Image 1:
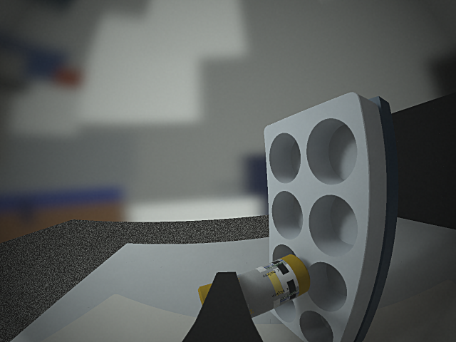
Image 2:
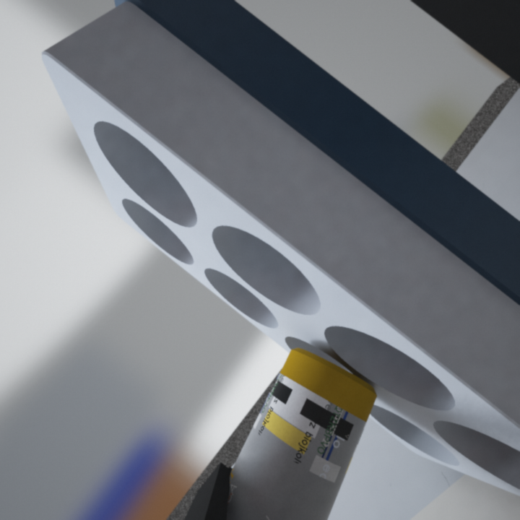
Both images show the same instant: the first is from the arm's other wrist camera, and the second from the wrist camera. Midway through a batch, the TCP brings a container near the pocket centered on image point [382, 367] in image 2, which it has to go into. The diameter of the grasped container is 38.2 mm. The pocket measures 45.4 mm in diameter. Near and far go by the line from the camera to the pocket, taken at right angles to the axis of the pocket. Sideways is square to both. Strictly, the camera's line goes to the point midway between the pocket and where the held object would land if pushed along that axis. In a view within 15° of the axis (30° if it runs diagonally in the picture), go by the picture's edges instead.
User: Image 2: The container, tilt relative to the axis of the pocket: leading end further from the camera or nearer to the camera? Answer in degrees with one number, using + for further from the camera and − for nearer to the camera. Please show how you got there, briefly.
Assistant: If it were straight, the container would be seen about 77° from end-on
It's seen about 86° from end-on
Its rear end leans 86 - 77 = 9° further from the camera, so its leading end points nearer to the camera
Answer: -9

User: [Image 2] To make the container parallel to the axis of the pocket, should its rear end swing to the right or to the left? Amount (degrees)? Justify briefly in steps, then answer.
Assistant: Leading end at x=333, y=367
50 mm back along its center line: x=279, y=490
If it were straight, that would be at x=264, y=484
The difference has a component of 14.9 px to the right
At about 2.94 px/mm, that's 14.9 / 2.94 = 5.1 mm
Its rear end leans asin(5.1 / 50) = 6° that way, so its leading end points to the left
Answer: 6° left

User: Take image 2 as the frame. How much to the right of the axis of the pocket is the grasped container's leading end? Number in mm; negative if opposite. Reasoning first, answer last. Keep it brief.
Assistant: Leading end at x=333, y=367, pocket at x=382, y=367
Gap along the axis ≈ 3.4 mm
Pushed straight in, it lands at x=338, y=360
Its miss has a component of 41.6 px to the left
Scale that way ≈ 2.84 px/mm
Offset = 41.6 / 2.84 = 14.6 mm
Answer: -14.6

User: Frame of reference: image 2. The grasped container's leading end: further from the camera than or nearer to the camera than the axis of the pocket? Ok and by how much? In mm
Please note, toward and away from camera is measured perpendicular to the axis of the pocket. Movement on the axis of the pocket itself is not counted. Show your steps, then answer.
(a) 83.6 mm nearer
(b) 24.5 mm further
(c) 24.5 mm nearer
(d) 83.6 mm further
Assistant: Image 2: leading end at x=333, y=367, pocket at x=382, y=367
Image 1: leading end at x=298, y=272, pocket at x=324, y=287
Let g be the gap along the axis, d the offset away from image 2's camera, and s the offset to the right in image 2
s ≈ -14.7 mm
In image 2 it looks 10.3 mm out along the axis: 0.95 g + 0.3 d + 0.02 s = 10.3
In image 1 it looks -24.0 mm across the axis (down is positive): -0.44 d + 0.9 s = -24.0
Solving: g = 3.4 mm, d = 24.5 mm
Answer: b
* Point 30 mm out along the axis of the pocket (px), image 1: x=295, y=303
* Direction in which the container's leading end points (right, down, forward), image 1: [0.94, -0.21, 0.26]
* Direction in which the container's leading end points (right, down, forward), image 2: [0.47, -0.84, 0.26]
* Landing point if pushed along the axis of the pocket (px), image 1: x=301, y=271
